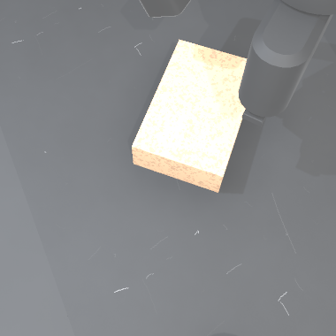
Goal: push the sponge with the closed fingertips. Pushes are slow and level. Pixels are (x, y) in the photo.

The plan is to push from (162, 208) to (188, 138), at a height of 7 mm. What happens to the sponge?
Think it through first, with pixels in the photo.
In the photo, it goes mostly up.
The center of mass is at (197, 112). Projected to the push's height, it's at (197, 117).
The push's line passes through the center of mass.
Pushing up, through the center of mass, slides it with almost no turn.
Answer: It slides along with almost no turn.
